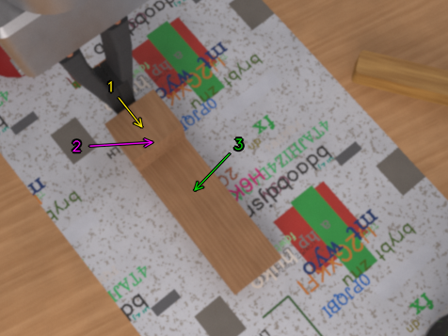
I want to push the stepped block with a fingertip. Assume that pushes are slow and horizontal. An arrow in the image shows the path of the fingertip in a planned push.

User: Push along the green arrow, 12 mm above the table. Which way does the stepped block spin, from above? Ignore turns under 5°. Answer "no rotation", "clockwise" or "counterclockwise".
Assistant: clockwise
